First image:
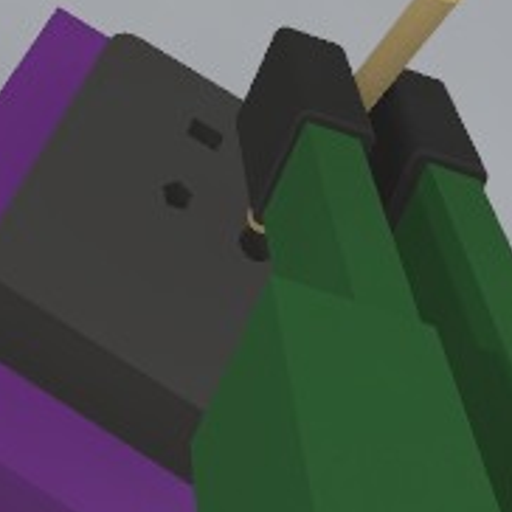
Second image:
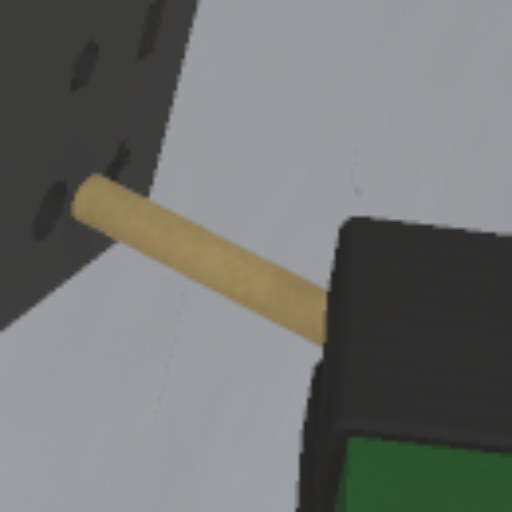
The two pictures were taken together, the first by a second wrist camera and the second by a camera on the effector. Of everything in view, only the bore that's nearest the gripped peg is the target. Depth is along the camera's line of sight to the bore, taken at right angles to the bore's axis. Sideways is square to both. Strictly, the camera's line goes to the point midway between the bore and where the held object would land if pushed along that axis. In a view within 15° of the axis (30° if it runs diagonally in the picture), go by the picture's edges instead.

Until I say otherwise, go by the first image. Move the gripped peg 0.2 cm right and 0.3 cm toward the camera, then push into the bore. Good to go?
No. Tilt the gripped peg's tail end 11 degrees away from the camera, pivoting on its tip. Then make that move, and guide it straight in.
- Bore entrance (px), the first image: [256, 244]
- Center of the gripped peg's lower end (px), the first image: [261, 218]
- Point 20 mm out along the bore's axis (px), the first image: [310, 171]
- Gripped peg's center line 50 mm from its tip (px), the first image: [384, 64]
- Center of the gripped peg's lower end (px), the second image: [88, 196]
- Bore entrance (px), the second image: [50, 210]
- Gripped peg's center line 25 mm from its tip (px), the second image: [312, 312]
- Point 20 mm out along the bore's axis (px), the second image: [247, 292]
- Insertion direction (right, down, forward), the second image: [-0.92, -0.31, 0.25]
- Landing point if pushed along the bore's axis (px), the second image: [68, 188]
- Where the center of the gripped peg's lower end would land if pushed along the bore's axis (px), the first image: [255, 225]
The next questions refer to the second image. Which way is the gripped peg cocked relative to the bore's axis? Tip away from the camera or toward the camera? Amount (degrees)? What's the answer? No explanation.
Away, 10 degrees
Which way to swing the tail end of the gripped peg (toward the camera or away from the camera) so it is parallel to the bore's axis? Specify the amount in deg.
Away, 10 degrees
